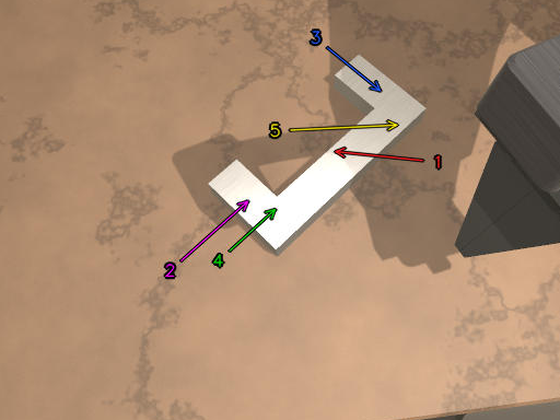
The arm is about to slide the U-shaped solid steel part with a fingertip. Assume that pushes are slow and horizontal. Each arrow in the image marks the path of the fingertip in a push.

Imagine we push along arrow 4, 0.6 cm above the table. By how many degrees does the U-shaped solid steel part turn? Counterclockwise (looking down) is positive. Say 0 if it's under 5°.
0
